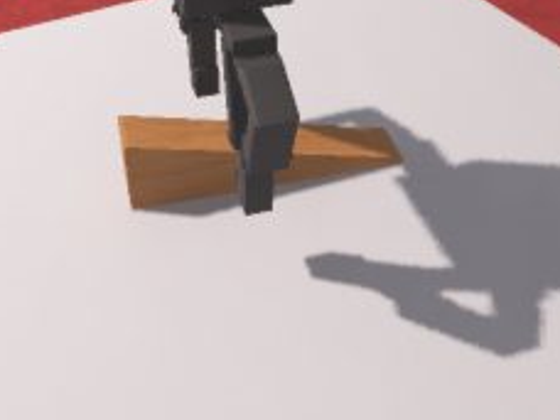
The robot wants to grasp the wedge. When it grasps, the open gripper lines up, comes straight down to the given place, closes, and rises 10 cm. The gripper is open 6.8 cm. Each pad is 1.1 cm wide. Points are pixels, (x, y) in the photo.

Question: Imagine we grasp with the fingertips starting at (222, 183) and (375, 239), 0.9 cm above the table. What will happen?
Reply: A finger hits the wedge on the way in.
